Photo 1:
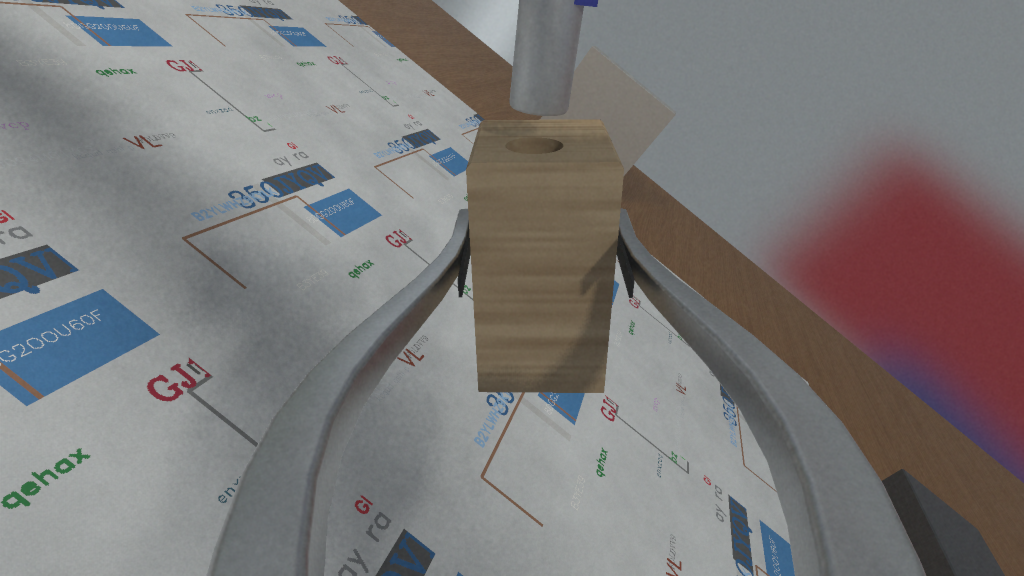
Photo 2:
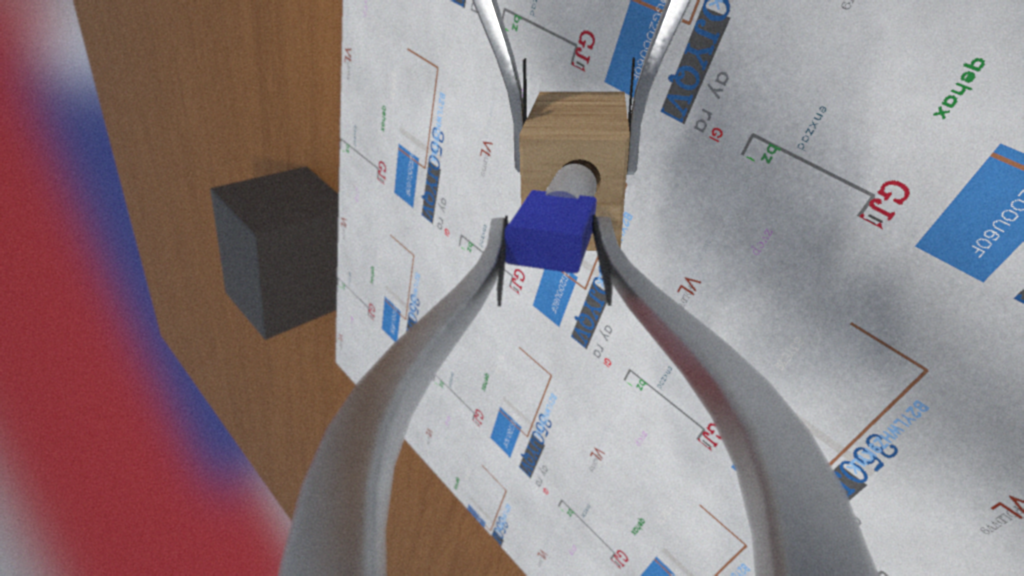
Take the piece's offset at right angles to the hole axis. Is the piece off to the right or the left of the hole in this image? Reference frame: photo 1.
The right
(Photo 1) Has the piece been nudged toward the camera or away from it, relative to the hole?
Toward it
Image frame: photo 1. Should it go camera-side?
No.
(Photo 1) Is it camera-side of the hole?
Yes.
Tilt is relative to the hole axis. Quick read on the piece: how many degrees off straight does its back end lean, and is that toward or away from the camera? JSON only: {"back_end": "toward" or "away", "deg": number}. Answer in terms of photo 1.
{"back_end": "toward", "deg": 1.7}
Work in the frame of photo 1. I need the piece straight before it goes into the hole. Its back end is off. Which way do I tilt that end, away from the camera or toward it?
Away from the camera.
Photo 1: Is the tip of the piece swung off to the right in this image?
No.
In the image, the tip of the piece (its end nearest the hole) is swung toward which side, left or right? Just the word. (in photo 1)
left
